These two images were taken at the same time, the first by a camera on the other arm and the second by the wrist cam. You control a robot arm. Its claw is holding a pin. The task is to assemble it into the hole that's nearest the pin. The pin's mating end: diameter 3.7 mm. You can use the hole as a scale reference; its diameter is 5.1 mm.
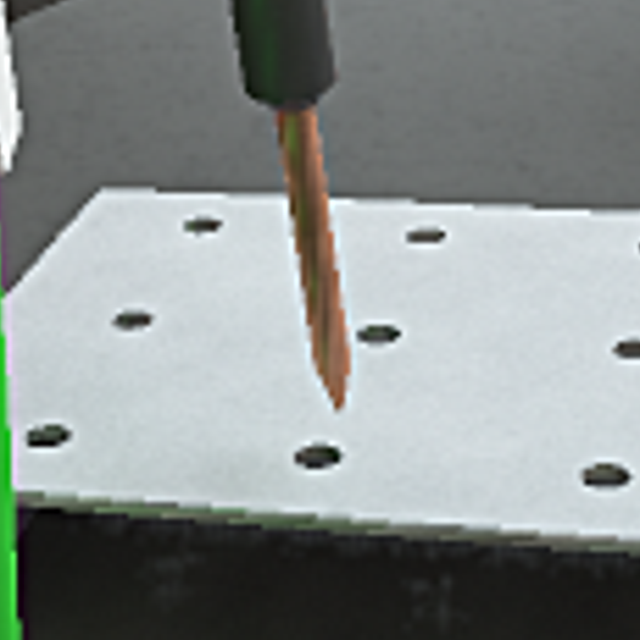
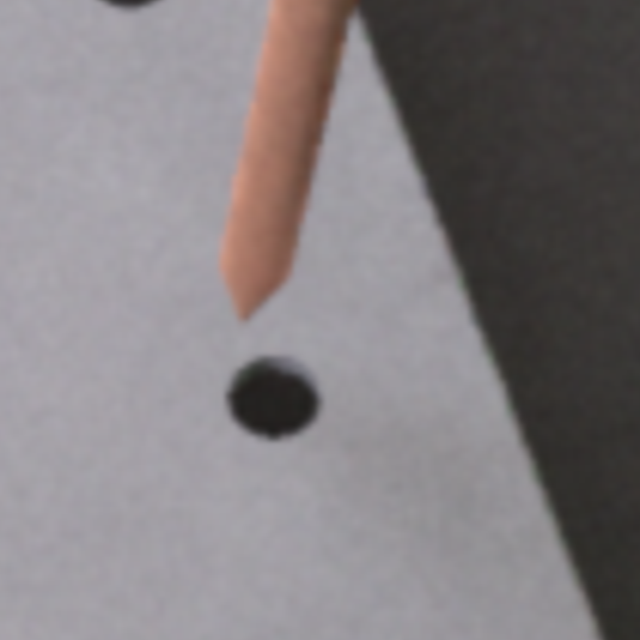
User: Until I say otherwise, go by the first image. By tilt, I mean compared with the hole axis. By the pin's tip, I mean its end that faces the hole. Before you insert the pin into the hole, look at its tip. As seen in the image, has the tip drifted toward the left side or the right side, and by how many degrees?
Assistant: The right side, 5 degrees
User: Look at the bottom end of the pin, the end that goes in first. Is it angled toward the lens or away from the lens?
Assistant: away
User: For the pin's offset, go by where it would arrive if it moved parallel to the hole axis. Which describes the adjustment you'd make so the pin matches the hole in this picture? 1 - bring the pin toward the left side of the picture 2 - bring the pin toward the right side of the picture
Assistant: 1
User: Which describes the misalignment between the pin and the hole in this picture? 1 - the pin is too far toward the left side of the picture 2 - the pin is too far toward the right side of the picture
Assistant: 2
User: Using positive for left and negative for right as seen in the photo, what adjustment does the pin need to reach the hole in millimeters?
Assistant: +2.4 mm
